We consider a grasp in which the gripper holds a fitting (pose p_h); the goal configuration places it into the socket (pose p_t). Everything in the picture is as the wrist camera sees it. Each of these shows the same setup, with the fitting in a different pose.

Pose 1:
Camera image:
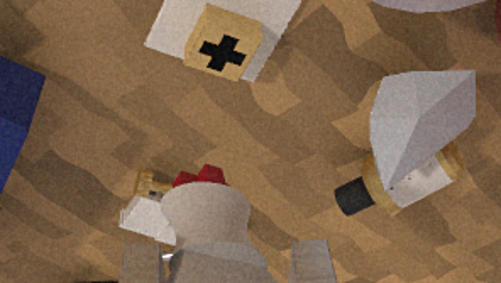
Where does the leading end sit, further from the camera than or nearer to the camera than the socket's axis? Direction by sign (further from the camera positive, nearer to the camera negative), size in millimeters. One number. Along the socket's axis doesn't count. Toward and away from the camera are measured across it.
1.3
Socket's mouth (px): (222, 53)
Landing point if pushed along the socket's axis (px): (203, 57)
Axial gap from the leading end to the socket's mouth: 44.2 mm

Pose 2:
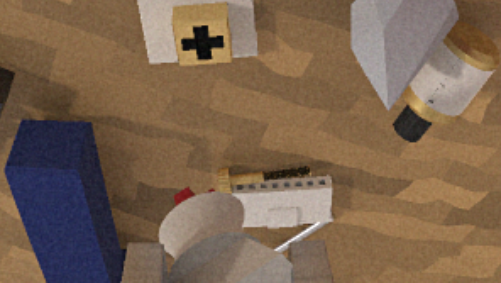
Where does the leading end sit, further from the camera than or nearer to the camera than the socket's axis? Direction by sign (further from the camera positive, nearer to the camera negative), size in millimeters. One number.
2.8
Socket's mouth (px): (202, 43)
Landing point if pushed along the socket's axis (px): (200, 50)
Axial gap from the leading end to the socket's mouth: 59.3 mm

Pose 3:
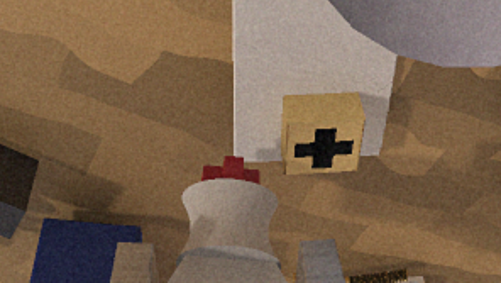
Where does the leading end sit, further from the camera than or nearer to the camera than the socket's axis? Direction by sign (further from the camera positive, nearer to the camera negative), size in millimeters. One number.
3.8
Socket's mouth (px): (323, 149)
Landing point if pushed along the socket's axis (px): (230, 171)
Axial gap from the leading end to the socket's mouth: 0.4 mm

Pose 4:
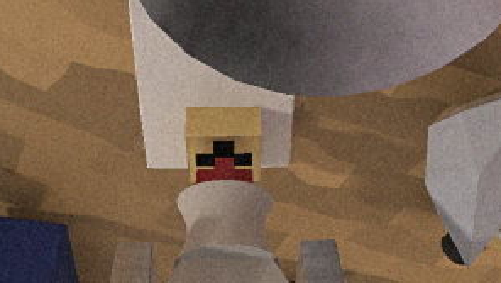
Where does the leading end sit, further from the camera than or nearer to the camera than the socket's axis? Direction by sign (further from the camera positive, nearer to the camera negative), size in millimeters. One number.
0.0
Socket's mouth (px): (224, 160)
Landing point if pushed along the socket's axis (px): (224, 160)
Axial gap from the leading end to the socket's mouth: 4.5 mm

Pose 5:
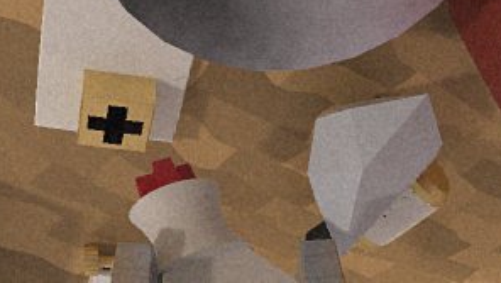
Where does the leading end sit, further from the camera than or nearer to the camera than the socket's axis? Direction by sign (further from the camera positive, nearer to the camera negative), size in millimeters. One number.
1.6
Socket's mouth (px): (115, 125)
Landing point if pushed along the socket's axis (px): (159, 131)
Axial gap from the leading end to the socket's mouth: 13.1 mm
